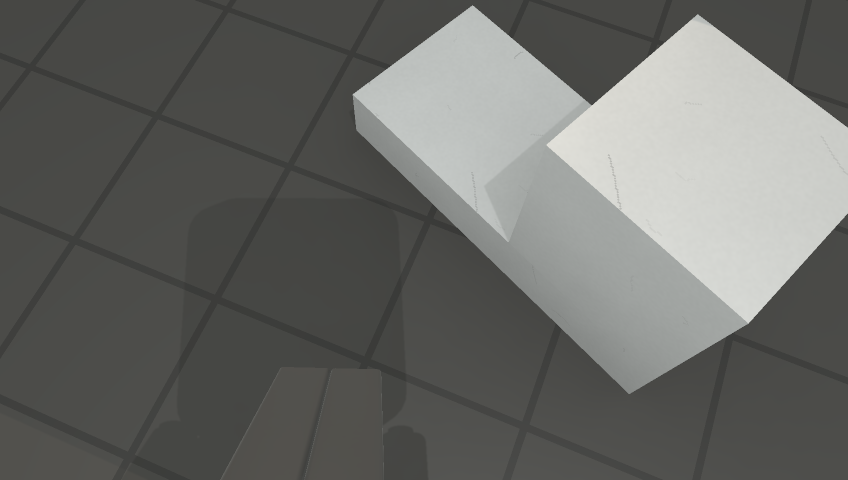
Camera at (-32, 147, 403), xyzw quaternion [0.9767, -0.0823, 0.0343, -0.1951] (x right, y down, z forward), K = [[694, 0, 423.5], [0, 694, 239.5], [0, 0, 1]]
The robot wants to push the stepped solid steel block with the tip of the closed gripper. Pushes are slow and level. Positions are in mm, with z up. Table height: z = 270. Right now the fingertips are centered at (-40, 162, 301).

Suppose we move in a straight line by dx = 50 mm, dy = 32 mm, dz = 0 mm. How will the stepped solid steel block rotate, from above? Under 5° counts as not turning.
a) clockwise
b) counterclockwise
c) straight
c
